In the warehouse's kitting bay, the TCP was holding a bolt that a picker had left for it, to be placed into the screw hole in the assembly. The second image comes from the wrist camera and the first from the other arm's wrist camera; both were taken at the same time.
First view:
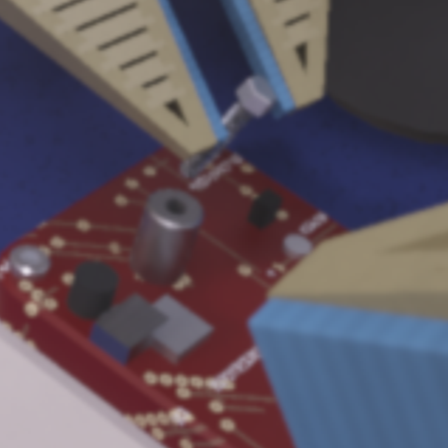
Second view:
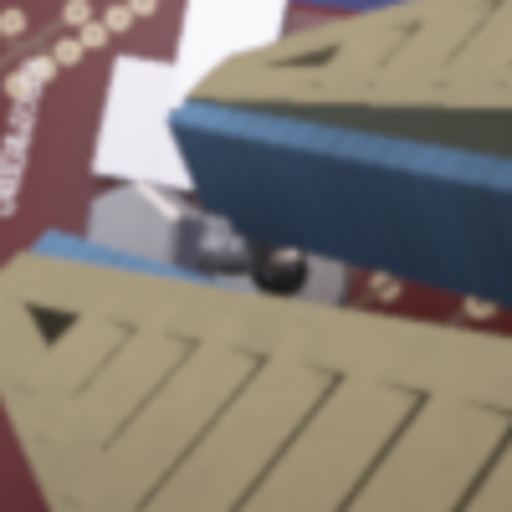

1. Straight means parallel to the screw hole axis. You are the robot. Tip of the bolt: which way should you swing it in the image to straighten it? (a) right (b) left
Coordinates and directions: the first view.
a

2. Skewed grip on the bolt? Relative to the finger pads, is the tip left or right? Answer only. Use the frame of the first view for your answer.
Left
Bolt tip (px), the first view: (187, 171)
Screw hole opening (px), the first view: (176, 206)
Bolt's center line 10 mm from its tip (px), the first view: (228, 127)
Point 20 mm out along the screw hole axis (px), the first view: (211, 100)
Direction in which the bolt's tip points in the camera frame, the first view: [-0.54, 0.59, 0.60]
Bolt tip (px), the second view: (275, 251)
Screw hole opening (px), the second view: (279, 270)
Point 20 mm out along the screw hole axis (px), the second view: (265, 204)
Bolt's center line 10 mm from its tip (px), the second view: (203, 244)
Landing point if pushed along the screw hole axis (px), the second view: (279, 270)
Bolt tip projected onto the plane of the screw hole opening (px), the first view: (176, 206)

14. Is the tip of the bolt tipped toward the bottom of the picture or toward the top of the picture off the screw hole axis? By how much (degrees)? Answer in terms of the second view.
Up, 7°

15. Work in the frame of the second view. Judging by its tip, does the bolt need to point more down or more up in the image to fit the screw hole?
down
